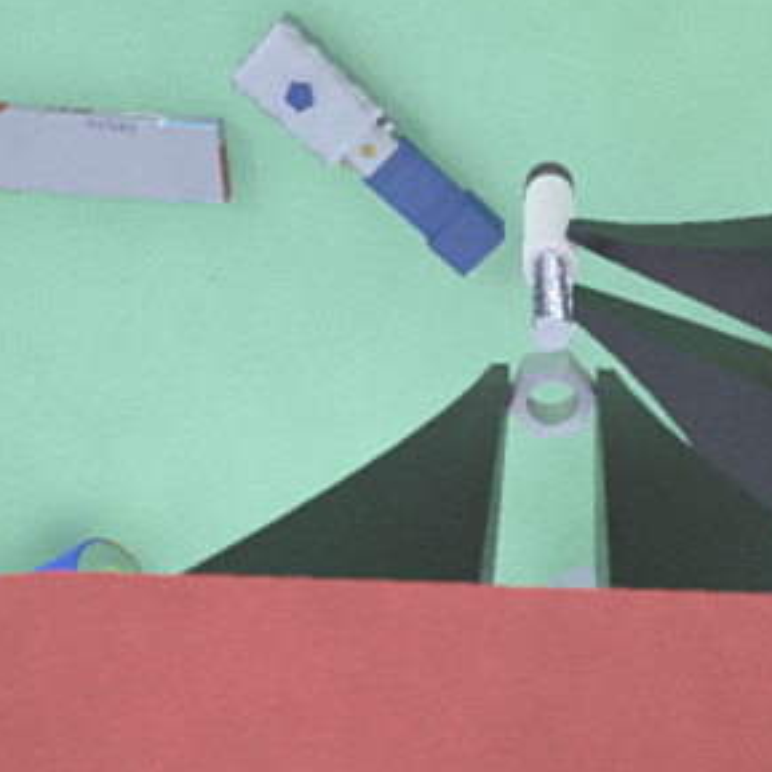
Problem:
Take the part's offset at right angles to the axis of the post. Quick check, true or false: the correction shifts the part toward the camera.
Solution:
False
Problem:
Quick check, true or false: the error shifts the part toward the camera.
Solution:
True
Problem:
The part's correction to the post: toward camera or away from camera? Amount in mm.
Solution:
Away from camera, 2.5 mm.
